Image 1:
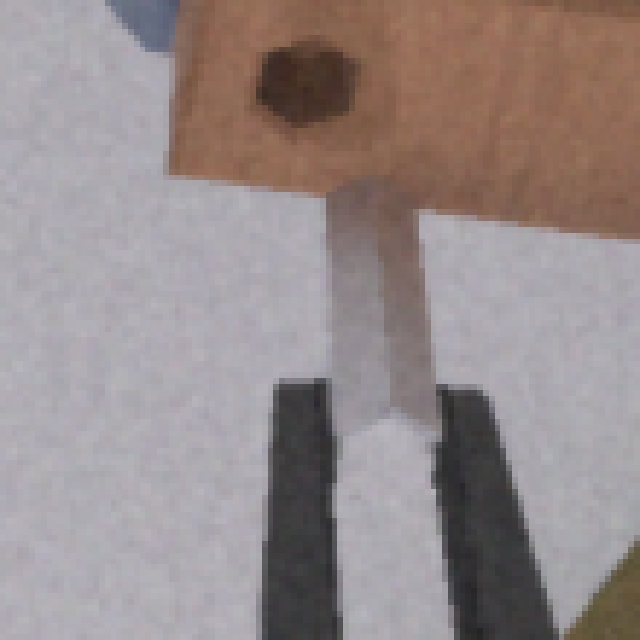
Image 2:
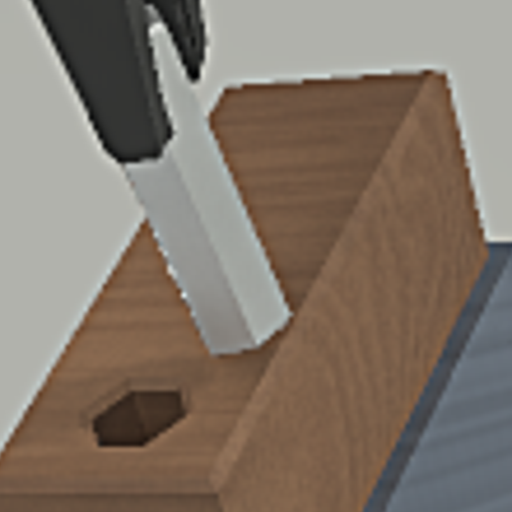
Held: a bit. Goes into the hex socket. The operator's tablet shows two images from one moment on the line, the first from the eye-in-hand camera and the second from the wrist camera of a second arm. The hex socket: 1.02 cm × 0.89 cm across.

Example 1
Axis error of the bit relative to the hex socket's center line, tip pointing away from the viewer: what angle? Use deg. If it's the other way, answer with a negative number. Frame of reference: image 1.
6
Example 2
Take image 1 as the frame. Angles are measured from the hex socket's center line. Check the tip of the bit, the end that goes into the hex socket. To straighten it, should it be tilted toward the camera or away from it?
Toward the camera
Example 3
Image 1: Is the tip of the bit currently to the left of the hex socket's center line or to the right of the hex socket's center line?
right
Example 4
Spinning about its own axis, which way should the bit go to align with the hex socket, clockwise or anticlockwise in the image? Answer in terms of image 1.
It should go clockwise.
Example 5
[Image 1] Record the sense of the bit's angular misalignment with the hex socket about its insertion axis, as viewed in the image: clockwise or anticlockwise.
anticlockwise
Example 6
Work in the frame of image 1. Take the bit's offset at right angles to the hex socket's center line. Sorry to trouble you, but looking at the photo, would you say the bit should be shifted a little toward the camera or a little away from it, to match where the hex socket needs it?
toward
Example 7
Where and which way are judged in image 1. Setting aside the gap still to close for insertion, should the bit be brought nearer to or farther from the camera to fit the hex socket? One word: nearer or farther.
nearer
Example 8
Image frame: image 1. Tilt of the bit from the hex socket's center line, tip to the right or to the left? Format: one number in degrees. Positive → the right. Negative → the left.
1
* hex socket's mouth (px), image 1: [308, 88]
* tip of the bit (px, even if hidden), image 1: [367, 215]
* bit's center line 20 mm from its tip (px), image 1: [378, 358]
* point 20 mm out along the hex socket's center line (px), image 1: [317, 238]
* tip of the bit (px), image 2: [246, 328]
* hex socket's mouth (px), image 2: [136, 411]
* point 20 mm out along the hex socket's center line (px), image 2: [74, 232]
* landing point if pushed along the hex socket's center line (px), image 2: [256, 361]
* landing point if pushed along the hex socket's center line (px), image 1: [365, 188]
